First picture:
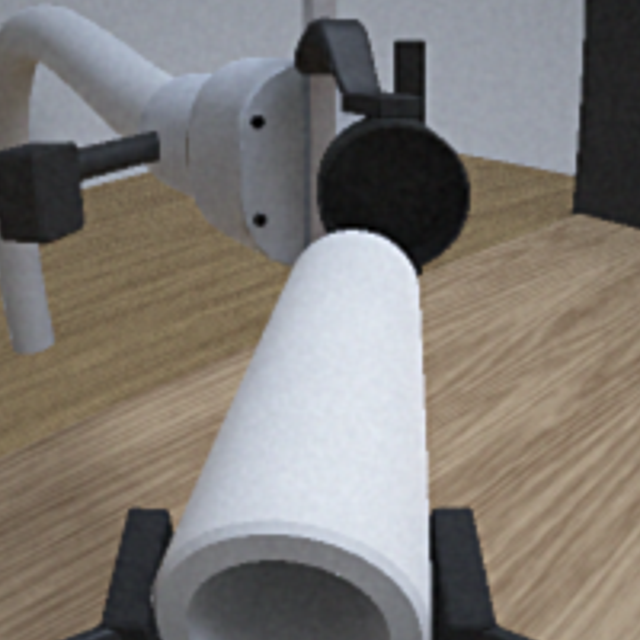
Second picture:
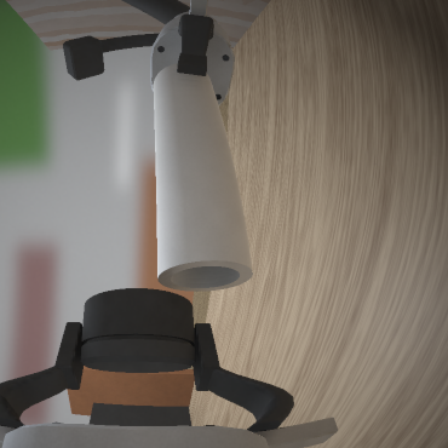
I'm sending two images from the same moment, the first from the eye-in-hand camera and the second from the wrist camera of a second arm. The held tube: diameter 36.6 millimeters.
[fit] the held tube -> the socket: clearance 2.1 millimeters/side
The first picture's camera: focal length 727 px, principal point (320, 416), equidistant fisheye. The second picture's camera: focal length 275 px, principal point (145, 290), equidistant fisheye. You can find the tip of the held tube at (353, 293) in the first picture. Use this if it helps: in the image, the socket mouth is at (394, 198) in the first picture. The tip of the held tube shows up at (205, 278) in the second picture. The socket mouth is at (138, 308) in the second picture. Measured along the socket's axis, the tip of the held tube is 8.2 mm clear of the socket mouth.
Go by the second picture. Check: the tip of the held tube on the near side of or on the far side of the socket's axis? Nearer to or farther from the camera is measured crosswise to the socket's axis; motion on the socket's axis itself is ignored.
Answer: Near side
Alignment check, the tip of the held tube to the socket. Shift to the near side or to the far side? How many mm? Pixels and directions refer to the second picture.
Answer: Far side, 8.9 mm
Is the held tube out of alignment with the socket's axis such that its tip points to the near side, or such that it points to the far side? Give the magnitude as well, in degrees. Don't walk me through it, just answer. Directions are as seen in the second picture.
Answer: Far side, 6 deg
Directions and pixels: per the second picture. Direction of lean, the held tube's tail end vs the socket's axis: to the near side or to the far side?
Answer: Near side
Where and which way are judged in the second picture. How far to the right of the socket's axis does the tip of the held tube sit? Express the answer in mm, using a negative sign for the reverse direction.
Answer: 26.6
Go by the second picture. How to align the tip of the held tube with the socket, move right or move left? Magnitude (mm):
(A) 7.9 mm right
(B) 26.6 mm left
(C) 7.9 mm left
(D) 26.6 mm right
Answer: B
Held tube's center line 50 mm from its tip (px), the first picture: (338, 371)
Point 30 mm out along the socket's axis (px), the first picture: (407, 225)
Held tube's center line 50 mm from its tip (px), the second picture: (195, 175)
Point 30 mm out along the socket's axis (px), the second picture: (139, 244)
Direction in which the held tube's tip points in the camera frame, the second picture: [0.00, 0.96, -0.27]
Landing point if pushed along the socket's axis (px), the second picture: (207, 298)
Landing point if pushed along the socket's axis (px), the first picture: (352, 284)
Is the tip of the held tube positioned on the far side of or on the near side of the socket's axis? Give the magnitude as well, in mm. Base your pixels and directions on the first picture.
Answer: Far side, 21.3 mm
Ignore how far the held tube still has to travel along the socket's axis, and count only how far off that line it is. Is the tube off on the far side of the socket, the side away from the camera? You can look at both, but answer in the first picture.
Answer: Yes
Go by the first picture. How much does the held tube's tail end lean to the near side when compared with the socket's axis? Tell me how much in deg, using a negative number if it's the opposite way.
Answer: 2
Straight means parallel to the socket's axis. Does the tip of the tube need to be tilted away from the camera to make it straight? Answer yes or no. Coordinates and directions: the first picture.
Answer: no
